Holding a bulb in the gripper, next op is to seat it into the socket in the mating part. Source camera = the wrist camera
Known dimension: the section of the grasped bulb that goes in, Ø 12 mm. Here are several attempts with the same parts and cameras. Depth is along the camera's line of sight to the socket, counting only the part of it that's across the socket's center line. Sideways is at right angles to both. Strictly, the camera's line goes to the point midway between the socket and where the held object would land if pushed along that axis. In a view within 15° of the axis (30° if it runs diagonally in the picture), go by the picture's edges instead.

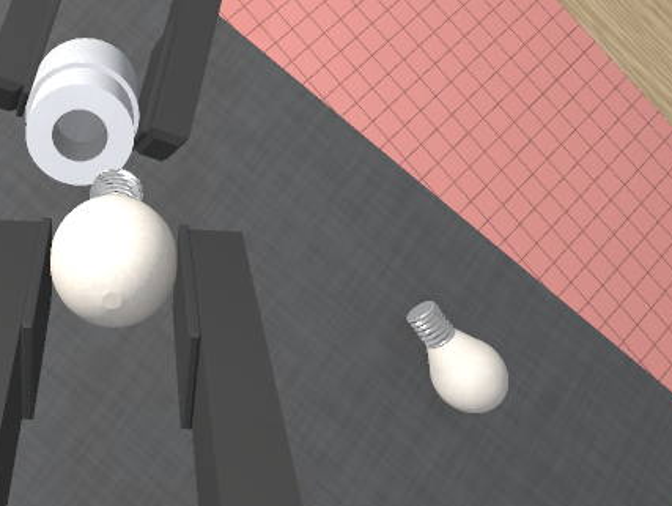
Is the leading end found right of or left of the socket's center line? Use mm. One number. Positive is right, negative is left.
9
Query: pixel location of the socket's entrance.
[79, 135]

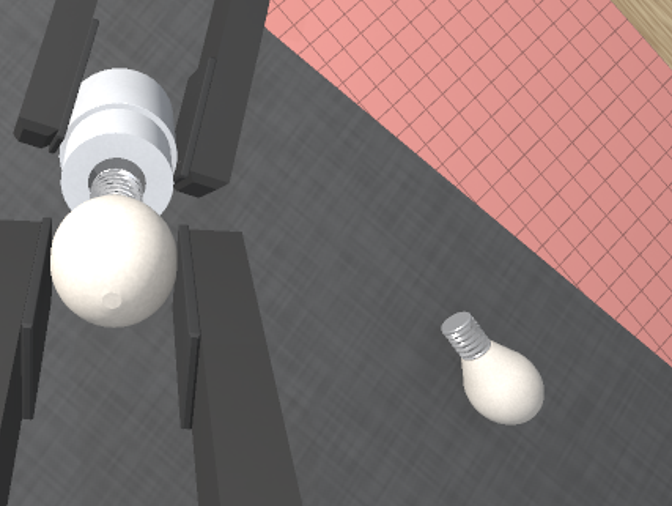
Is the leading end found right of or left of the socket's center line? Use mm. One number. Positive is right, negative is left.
0
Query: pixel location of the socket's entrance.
[116, 183]

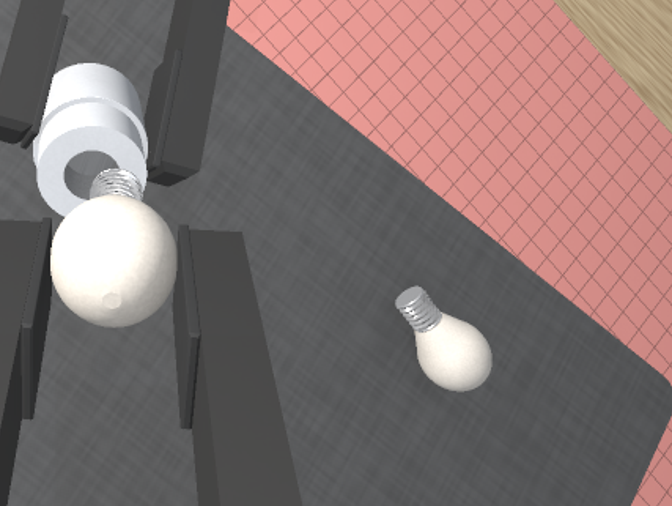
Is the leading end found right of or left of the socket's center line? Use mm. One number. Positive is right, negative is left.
5
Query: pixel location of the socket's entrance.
[91, 175]

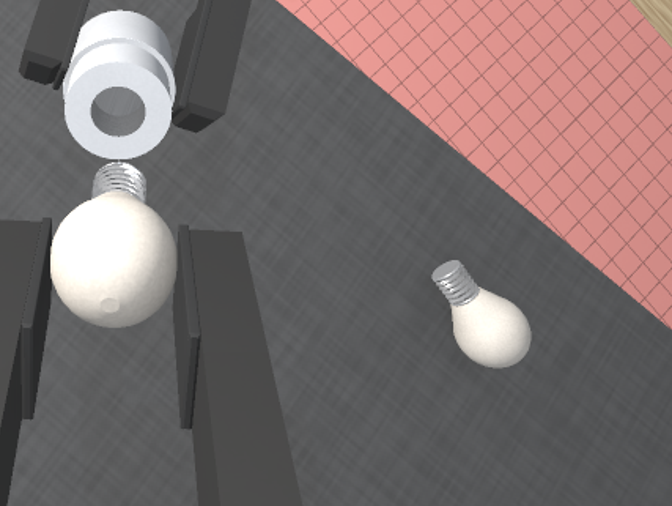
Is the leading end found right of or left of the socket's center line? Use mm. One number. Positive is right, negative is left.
1
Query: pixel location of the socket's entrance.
[118, 111]

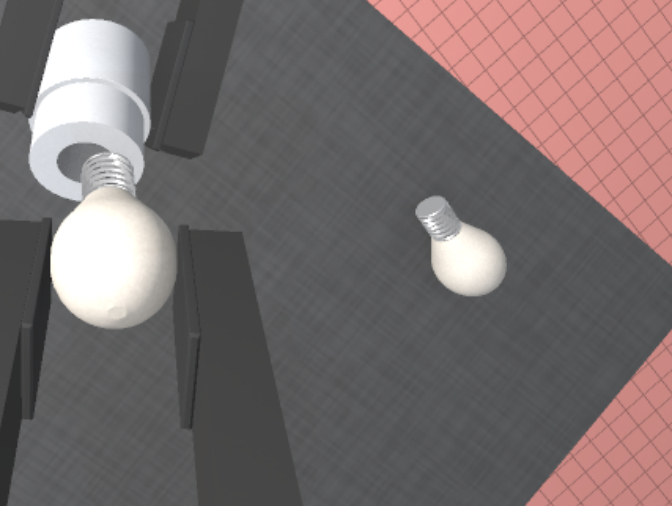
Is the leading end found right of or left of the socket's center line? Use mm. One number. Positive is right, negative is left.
5
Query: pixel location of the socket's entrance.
[86, 163]

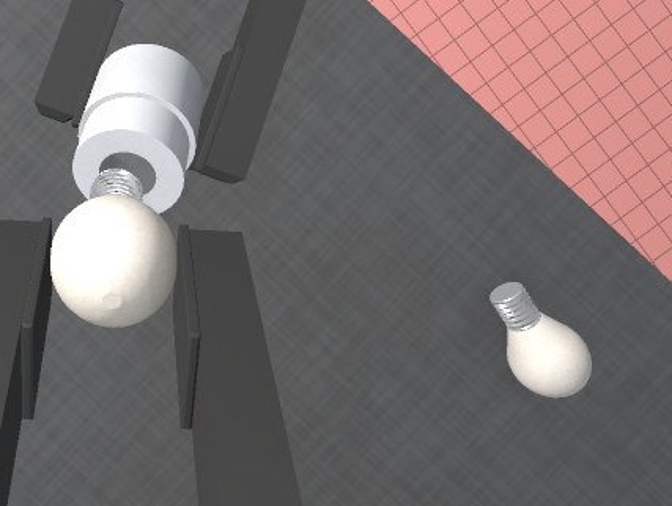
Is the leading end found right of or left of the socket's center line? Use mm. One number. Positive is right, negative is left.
-2
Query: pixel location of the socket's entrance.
[127, 175]

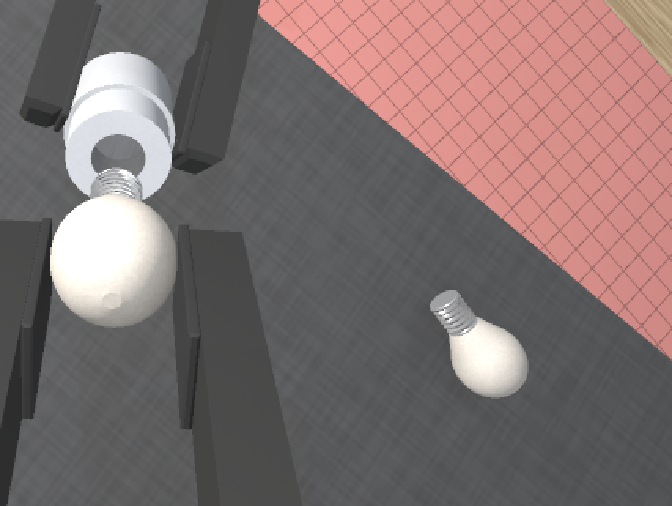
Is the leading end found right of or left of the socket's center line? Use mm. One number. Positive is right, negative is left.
0
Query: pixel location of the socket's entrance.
[118, 158]

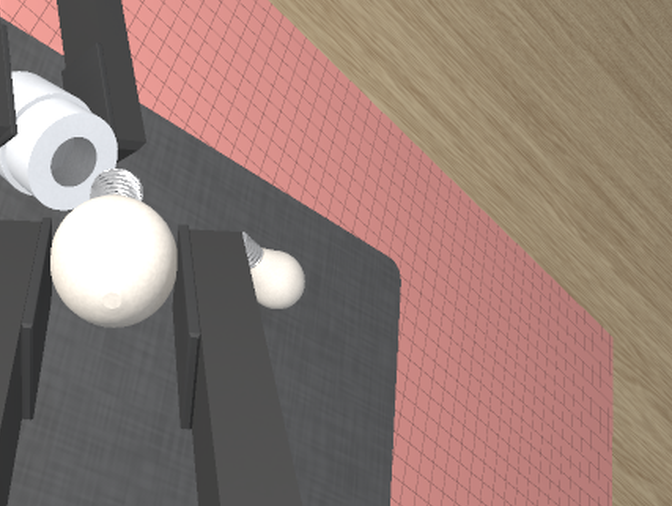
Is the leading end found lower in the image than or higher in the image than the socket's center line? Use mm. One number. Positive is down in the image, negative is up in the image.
0
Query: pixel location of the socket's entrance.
[74, 162]
